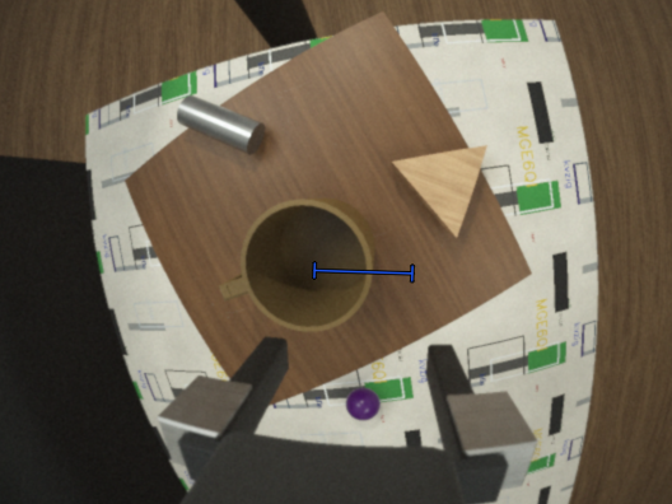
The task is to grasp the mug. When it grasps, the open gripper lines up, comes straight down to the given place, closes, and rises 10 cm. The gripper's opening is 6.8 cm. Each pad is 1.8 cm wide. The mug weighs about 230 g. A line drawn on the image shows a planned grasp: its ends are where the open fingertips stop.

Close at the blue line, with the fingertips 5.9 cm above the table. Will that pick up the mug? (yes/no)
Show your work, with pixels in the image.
Open fingertips: (314, 270) and (412, 273)
Way in: clear.
The fingers overlap it by 2.6 cm from their tips.
Width at the pads: 0.6 cm
Once gripped, the pads press on it head-on.
Weight: about 230 g
Center of mass: (311, 257), 4.6 cm horizontally from the middle of where it's gripped
The pads can hold that.
Answer: yes
